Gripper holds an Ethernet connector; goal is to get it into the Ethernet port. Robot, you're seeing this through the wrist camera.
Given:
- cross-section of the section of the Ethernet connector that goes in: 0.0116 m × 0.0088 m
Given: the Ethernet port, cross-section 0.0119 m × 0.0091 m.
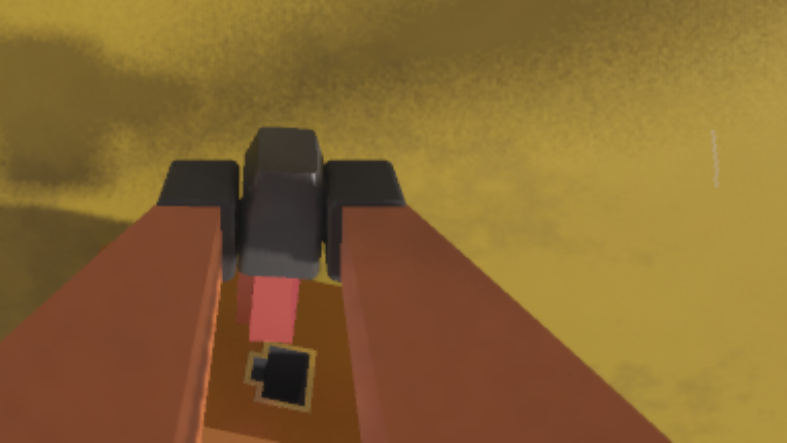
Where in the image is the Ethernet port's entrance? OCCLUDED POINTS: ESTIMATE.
[286, 375]
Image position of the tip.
[270, 315]
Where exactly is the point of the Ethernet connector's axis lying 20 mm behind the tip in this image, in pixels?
[280, 218]
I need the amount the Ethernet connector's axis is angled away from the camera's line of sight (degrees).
44
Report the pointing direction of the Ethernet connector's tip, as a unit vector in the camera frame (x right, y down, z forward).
[-0.07, 0.81, 0.58]
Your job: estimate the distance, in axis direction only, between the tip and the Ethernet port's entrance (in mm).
10.1
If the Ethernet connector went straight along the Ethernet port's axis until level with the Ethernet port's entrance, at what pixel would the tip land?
[260, 361]
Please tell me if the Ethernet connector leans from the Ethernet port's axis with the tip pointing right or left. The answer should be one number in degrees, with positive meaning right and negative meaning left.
5
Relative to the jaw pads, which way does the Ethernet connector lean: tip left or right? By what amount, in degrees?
4° left
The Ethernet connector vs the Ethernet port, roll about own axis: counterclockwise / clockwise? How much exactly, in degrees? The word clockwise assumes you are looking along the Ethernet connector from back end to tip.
6° counterclockwise
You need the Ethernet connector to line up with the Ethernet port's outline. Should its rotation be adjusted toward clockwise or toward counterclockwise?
It should be adjusted toward clockwise.
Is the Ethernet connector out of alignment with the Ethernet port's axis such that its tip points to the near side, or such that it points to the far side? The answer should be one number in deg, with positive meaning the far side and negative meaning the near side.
4
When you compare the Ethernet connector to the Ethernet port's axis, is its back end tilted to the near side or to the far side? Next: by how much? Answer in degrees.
4° to the near side
